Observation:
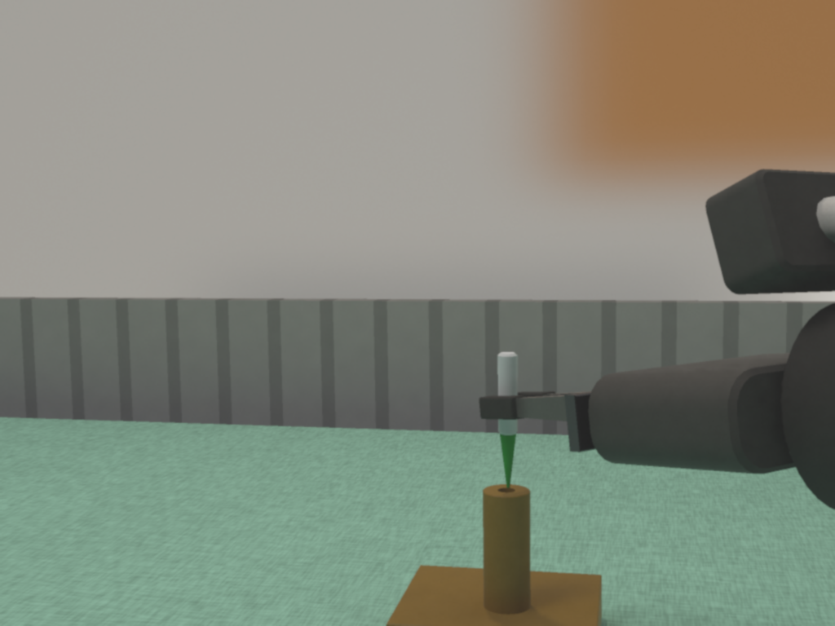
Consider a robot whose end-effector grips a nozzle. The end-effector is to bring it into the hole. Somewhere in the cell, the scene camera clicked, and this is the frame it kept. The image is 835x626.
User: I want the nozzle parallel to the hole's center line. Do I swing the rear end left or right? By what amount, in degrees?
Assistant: 0.0°
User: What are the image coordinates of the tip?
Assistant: (508, 487)
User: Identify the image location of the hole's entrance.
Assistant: (506, 490)
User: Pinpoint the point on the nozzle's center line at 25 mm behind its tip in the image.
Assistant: (507, 430)
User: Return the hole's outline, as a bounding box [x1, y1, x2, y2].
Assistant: [497, 487, 515, 492]
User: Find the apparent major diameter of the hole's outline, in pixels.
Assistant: 18
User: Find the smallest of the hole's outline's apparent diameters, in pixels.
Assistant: 5
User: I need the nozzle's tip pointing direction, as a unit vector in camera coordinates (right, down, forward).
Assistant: [0.01, 0.99, 0.10]
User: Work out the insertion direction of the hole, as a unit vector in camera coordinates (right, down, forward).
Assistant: [0.01, 0.99, 0.10]
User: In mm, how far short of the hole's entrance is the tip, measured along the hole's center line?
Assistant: 2 mm
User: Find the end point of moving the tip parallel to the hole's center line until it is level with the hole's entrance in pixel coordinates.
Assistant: (508, 491)
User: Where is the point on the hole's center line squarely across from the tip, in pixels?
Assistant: (506, 486)
